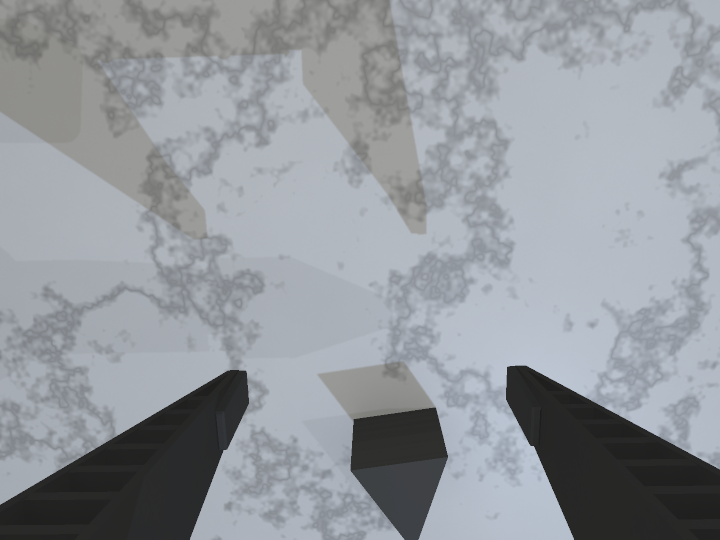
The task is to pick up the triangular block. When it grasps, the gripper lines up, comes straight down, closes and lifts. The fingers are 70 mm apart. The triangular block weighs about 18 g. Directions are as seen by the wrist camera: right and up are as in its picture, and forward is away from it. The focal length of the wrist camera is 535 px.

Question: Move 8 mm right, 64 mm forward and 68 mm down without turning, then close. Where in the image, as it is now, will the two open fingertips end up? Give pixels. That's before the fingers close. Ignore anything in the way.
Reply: [303, 522] and [482, 521]

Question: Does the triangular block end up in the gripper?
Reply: No
